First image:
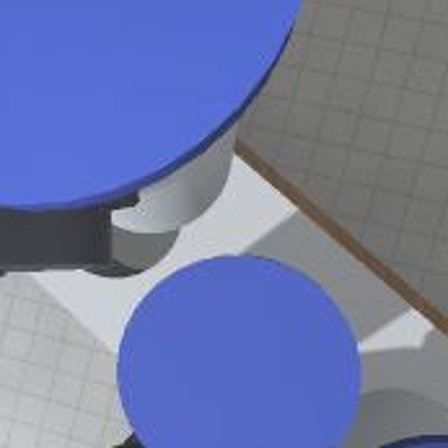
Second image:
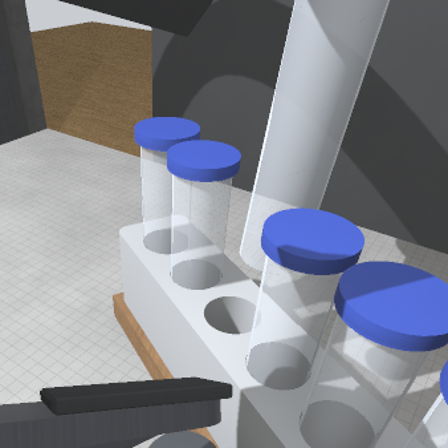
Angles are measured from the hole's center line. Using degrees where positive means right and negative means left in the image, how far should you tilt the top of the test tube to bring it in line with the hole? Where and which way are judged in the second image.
-4°
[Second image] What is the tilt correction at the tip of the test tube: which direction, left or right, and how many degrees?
Right, 4°
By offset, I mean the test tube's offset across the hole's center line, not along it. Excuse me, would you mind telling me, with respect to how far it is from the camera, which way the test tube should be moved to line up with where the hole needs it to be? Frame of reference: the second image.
Nearer the camera
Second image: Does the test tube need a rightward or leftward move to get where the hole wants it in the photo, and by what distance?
Leftward, 12.2 mm
